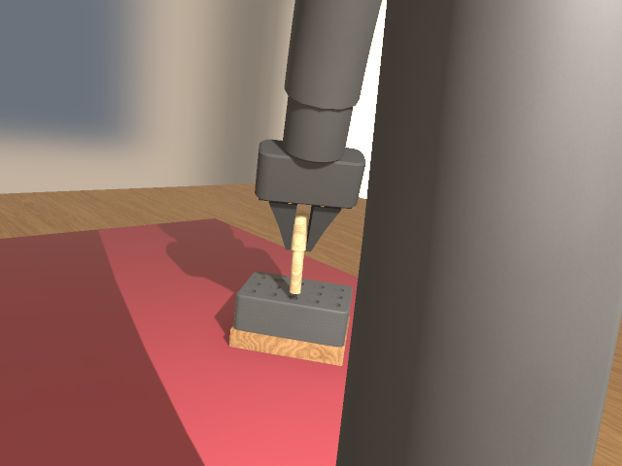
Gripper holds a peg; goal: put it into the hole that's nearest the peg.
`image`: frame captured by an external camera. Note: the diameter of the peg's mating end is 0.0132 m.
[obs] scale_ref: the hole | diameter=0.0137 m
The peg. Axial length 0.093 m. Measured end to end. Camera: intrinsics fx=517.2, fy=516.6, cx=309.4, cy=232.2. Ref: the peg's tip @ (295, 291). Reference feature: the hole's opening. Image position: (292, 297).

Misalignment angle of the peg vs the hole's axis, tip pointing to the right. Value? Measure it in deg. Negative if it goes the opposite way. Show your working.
Tip at (295, 291)
50 mm back along its center line: (298, 250)
If it were straight, that would be at (299, 250)
The difference has a component of 1.5 px to the left
At about 0.89 px/mm, that's 1.5 / 0.89 = 1.7 mm
Its back end leans asin(1.7 / 50) = 2° that way, so its tip points to the right
So: 2

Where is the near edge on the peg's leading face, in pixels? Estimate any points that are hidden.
(294, 294)

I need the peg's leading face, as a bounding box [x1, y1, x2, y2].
[289, 289, 300, 294]

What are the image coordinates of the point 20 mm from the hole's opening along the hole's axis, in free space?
(293, 281)

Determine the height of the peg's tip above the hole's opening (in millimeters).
7.3 mm

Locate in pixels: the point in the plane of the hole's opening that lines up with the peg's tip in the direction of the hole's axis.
(294, 297)
